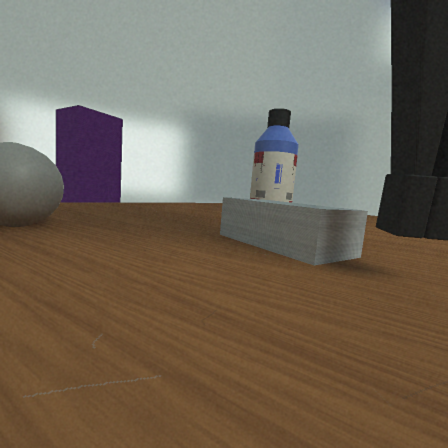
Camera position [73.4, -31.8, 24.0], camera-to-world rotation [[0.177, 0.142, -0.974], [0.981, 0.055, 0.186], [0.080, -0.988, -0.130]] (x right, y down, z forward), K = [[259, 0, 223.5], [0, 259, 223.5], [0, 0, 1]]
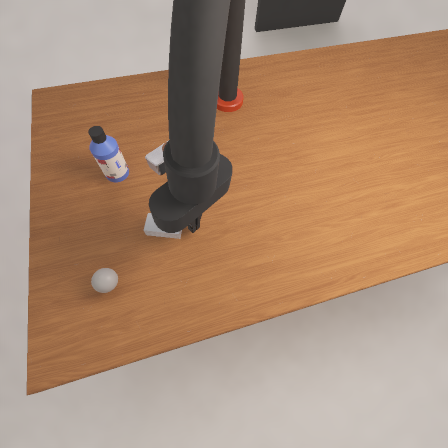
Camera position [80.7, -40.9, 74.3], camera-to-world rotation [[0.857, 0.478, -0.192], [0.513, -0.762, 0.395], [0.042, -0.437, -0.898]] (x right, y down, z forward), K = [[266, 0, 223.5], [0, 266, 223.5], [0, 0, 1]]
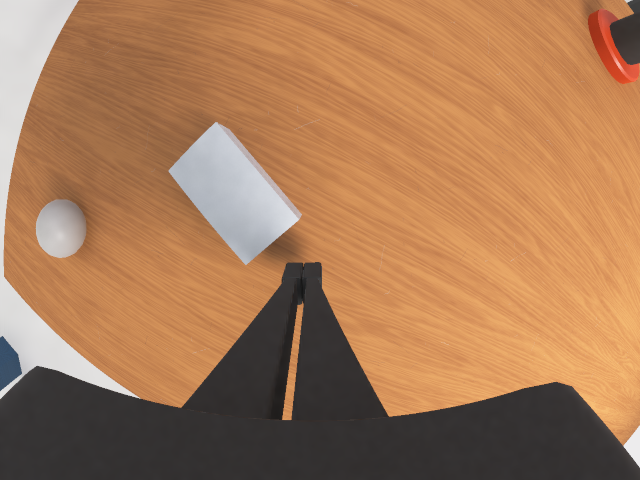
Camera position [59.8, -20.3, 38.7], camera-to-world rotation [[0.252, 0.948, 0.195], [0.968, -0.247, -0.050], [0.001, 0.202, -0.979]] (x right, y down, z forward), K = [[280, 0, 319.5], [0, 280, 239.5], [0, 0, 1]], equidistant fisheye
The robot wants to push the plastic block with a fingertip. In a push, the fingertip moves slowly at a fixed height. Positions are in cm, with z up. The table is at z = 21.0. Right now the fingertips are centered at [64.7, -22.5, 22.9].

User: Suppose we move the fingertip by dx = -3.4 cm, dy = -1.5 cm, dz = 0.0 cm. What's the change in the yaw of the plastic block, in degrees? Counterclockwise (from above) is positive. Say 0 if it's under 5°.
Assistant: 0

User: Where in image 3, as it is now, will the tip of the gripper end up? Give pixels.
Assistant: [263, 226]
